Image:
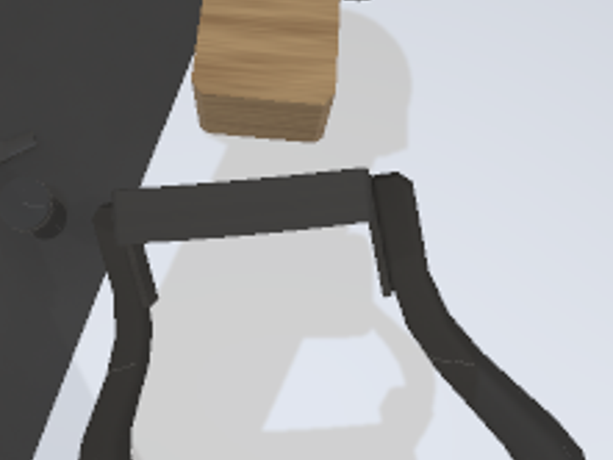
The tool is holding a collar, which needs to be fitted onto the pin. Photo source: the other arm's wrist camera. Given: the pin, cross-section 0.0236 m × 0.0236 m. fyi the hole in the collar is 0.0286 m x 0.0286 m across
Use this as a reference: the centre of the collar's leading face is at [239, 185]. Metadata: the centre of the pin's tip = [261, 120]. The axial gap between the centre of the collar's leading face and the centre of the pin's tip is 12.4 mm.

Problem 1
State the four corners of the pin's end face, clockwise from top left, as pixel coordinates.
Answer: [200, 93], [323, 104], [313, 143], [206, 133]
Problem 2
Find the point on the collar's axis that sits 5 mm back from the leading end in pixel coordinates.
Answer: [242, 214]
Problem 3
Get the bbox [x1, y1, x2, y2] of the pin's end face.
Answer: [200, 93, 323, 143]
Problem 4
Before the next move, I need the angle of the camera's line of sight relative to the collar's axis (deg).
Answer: 87°
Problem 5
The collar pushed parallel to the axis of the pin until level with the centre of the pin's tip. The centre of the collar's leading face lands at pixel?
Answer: [246, 117]
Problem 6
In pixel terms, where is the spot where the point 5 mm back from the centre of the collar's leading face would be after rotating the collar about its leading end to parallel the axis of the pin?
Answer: [236, 214]
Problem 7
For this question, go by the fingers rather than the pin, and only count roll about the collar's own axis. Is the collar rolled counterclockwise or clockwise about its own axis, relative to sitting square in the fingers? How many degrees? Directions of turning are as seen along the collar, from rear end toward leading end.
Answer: clockwise, 24°
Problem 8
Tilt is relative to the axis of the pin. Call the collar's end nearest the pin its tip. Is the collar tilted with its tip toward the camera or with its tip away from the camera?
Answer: It's tilted 12° with its tip toward the camera.
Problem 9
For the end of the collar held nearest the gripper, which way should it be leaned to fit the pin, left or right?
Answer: left
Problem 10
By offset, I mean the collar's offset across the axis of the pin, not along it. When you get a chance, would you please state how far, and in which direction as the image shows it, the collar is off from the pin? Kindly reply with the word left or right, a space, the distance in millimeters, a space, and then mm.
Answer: left 2.5 mm
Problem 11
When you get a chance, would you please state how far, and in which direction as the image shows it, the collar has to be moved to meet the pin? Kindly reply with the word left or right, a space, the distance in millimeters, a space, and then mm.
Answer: right 2.5 mm
